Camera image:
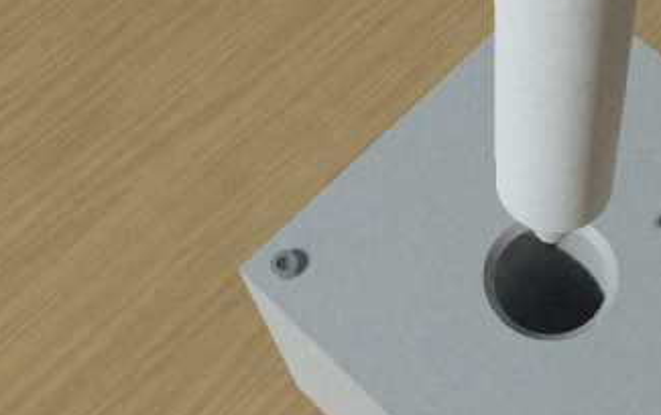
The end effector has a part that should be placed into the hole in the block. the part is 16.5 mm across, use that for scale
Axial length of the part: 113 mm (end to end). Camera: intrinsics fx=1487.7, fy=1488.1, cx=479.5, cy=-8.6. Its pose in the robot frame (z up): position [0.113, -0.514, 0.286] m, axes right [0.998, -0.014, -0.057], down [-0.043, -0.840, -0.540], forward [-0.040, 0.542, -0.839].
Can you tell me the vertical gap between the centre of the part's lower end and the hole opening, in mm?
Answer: 15.0
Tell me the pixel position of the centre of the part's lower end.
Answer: [550, 243]
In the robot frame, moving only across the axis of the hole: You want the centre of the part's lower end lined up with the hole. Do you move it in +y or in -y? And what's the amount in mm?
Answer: 0.9 mm +y
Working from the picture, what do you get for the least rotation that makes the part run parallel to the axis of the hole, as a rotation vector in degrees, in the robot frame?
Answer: [3, -3, 0]
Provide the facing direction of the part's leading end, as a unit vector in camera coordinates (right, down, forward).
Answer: [0.01, 0.58, 0.82]
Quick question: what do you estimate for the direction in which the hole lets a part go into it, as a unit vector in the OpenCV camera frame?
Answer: [0.06, 0.54, 0.84]
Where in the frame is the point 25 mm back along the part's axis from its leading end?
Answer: [555, 162]
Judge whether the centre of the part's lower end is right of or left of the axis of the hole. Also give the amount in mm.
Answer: 0.2 mm right
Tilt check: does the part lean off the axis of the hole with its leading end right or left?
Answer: Left
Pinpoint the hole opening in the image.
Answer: [550, 275]
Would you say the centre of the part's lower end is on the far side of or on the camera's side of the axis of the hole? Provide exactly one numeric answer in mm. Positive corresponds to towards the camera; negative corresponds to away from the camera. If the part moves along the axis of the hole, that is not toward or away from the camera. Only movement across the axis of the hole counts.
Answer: 0.9
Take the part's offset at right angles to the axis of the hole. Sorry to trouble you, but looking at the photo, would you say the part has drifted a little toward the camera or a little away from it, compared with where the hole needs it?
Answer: toward
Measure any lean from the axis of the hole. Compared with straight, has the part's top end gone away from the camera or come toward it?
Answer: Away
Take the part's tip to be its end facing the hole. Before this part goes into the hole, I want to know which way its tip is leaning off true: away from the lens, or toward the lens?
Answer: Toward the lens
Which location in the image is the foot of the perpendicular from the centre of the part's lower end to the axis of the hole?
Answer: [548, 237]
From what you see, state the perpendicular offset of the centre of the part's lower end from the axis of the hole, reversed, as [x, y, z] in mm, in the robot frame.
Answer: [-0.2, 0.9, 0.0]
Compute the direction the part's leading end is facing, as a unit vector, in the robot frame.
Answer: [-0.05, -0.05, -1.00]
